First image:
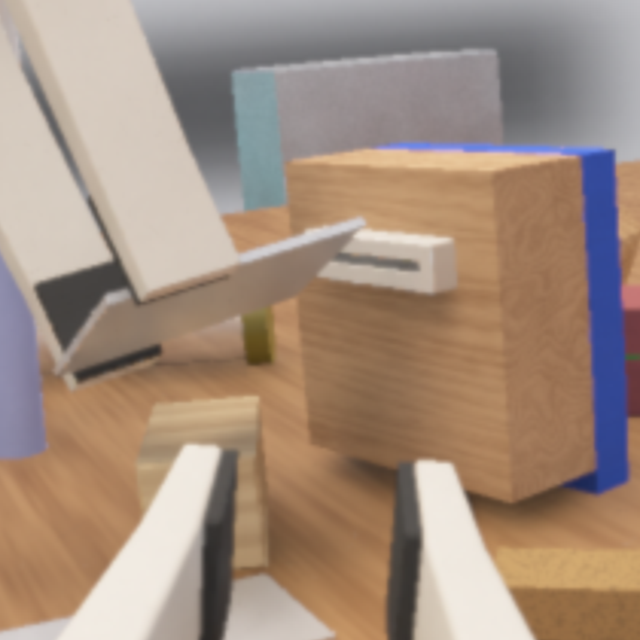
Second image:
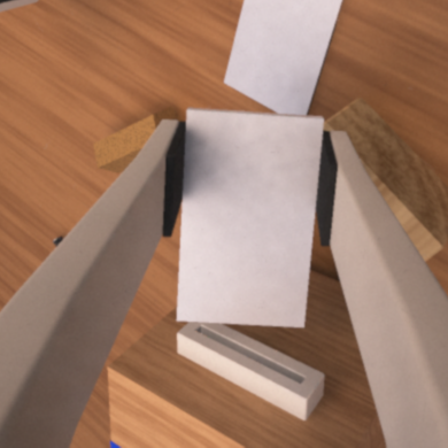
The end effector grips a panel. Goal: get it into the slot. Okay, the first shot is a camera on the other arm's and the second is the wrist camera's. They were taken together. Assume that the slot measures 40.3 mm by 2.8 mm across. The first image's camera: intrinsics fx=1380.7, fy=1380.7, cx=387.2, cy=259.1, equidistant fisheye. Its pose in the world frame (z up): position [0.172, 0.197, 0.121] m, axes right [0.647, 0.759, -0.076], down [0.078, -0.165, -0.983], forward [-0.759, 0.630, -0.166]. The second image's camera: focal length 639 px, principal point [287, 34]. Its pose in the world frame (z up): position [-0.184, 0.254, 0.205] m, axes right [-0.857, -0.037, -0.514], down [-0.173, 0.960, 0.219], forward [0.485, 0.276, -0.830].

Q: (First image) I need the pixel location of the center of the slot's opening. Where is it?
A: [365, 261]
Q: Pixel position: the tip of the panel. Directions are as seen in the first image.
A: [326, 259]
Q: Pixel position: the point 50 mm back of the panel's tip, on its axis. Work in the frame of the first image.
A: [152, 315]
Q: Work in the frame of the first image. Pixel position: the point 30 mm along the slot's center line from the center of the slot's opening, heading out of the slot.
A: [266, 282]
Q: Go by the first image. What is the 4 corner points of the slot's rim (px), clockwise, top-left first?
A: [315, 249], [418, 261], [419, 273], [316, 260]
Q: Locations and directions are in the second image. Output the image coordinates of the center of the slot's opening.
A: [248, 352]
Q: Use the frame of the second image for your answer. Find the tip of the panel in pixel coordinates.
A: [240, 322]
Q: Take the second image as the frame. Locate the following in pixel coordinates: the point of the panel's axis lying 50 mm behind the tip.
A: [251, 173]
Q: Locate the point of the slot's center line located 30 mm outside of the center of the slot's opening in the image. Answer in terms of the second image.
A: [250, 272]
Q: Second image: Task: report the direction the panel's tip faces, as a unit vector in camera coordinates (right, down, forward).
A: [-0.08, 0.98, 0.20]
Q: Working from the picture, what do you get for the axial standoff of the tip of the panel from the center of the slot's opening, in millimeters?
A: 12.8 mm
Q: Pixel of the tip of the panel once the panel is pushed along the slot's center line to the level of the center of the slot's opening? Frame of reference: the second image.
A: [239, 356]
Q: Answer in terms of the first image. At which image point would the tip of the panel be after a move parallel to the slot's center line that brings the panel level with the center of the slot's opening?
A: [367, 250]
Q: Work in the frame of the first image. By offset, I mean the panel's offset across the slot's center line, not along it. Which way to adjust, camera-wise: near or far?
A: Far.
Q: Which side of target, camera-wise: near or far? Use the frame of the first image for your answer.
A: Near.
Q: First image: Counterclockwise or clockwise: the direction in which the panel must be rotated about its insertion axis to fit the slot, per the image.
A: clockwise
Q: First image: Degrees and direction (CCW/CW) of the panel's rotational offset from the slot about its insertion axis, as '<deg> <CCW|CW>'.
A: 32 CCW
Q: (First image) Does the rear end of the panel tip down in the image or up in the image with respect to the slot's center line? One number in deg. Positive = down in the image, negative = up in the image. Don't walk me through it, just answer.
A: 5
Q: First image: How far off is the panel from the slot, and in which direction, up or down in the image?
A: 2.4 mm up
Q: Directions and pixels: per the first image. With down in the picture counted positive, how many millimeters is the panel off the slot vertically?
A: -2.4 mm
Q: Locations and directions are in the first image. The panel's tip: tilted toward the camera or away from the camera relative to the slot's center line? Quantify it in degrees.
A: Toward, 1°
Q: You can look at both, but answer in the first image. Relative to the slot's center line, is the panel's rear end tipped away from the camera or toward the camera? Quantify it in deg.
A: Away, 1°
